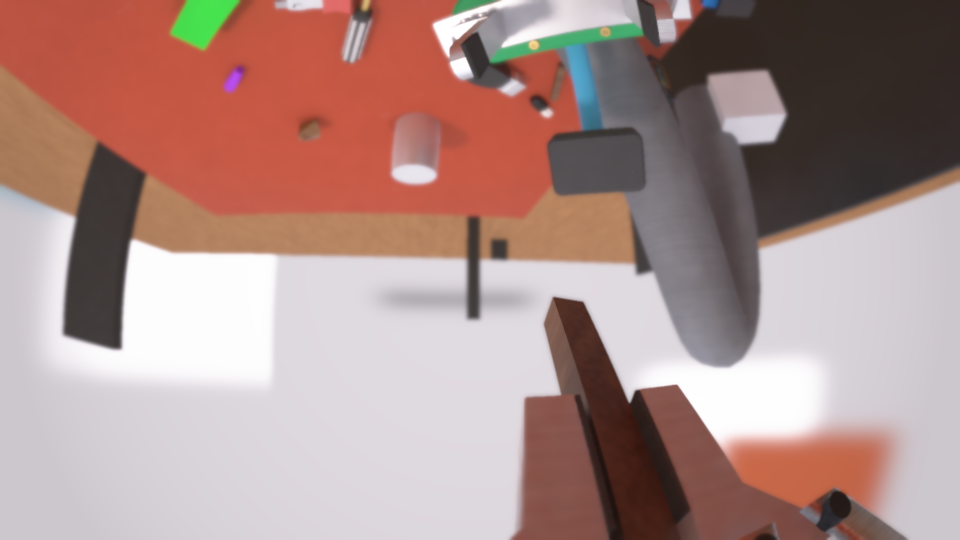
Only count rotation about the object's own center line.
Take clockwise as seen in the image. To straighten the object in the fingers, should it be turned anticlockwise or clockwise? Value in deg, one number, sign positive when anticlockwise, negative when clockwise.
11

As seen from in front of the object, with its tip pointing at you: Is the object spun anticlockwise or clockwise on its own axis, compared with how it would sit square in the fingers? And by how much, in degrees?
Anticlockwise, 11 deg

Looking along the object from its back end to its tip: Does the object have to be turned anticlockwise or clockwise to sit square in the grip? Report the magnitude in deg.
Anticlockwise, 11 deg

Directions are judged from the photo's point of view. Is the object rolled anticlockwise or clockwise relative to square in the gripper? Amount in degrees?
Clockwise, 11 deg
